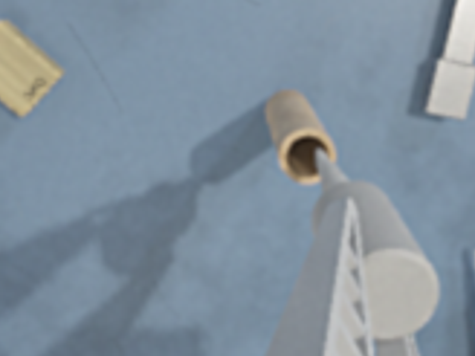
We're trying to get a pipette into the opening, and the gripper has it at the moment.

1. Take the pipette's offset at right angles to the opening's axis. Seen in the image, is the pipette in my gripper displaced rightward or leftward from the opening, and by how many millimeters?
Rightward, 3 mm

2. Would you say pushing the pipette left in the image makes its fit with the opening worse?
No

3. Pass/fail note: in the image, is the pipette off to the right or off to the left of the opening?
Off to the right

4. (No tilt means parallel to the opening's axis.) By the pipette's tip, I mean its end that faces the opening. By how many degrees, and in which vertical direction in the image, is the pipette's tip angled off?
5° up

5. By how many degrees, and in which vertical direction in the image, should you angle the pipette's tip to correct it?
5° down

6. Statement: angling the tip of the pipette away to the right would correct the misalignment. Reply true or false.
true

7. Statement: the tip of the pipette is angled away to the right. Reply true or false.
false

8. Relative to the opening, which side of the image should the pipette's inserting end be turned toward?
Right

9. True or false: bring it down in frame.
True
